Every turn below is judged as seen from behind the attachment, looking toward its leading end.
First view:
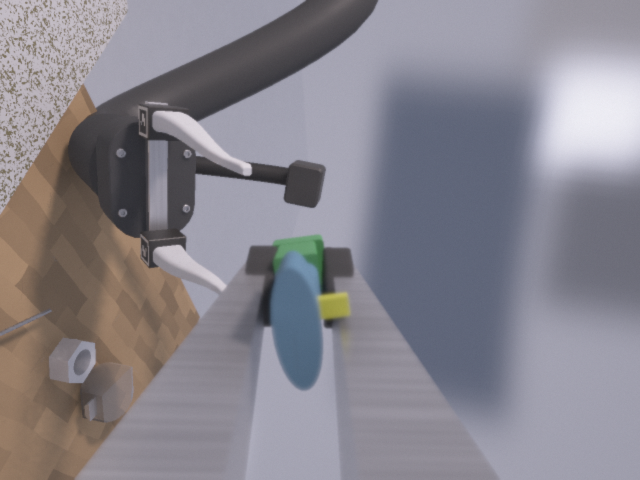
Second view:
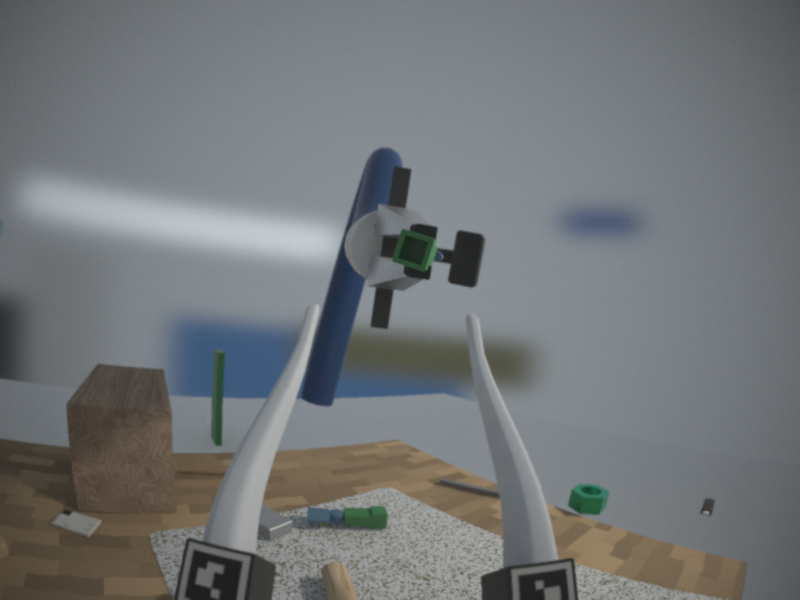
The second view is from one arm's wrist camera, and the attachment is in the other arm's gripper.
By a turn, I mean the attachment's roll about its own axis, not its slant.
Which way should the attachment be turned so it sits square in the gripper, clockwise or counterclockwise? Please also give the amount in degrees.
9° clockwise

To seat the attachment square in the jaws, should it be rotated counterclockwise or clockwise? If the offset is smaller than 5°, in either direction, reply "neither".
clockwise
